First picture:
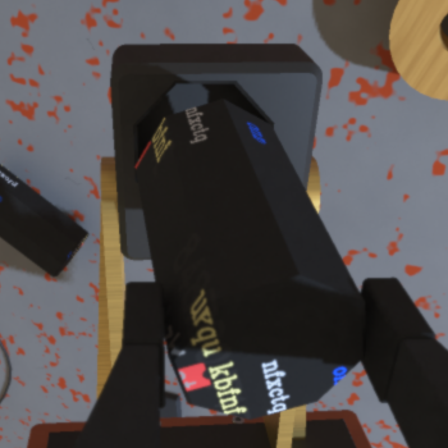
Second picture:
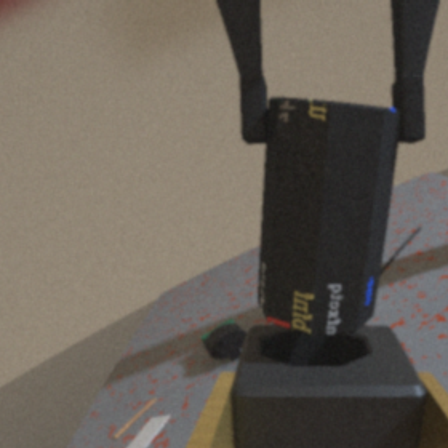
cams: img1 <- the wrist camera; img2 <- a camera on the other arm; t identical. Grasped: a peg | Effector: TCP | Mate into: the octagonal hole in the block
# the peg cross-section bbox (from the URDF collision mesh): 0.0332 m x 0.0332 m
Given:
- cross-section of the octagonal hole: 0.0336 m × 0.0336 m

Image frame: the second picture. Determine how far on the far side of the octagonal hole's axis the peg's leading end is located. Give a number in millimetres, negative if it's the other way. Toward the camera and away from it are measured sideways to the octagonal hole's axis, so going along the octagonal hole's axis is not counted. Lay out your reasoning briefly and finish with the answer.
The second picture: tip at (314, 311), octagonal hole at (314, 344)
The first picture: tip at (208, 168), octagonal hole at (203, 152)
Let g be the gap along the axis, d the offset away from the second picture's camera, and s the offset to the right in the second picture
s ≈ 0.2 mm
In the second picture it looks 10.1 mm out along the axis: 0.94 g + 0.35 d = 10.1
In the first picture it looks 4.0 mm out along the axis: 0.37 g - 0.88 d + 0.29 s = 4.0
Solving: g = 10.7 mm, d = 0.0 mm
Answer: 0.0
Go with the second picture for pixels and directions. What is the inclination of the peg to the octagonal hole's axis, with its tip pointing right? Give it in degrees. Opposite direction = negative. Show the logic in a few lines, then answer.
Tip at (314, 311)
50 mm back along its center line: (331, 146)
If it were straight, that would be at (315, 145)
The difference has a component of 14.8 px right
At about 3.61 px/mm, that's 14.8 / 3.61 = 4.1 mm
Its back end leans asin(4.1 / 50) = 5° that way, so its tip points left
Answer: -5
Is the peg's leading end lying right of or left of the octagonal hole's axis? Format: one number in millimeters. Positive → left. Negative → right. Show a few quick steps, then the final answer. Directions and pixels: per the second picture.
Tip at (314, 311), octagonal hole at (314, 344)
Gap along the axis ≈ 10.8 mm
Pushed straight in, it lands at (314, 344)
Its miss has a component of 0.5 px right
Scale that way ≈ 3.19 px/mm
Offset = 0.5 / 3.19 = 0.2 mm
Answer: -0.2
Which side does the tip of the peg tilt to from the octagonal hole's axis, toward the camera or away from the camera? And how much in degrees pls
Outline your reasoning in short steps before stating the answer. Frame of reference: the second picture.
If it were straight, the peg would be seen about 73° from end-on
It's seen about 66° from end-on
Its back end leans 73 - 66 = 7° toward the camera, so its tip points away from the camera
Answer: Away, 7°
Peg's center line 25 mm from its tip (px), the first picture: (228, 229)
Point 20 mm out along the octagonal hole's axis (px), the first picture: (211, 184)
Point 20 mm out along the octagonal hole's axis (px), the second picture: (314, 281)
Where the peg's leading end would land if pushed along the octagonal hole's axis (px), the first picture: (203, 152)
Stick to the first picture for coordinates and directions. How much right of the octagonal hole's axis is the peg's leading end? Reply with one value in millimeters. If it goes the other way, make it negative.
0.2
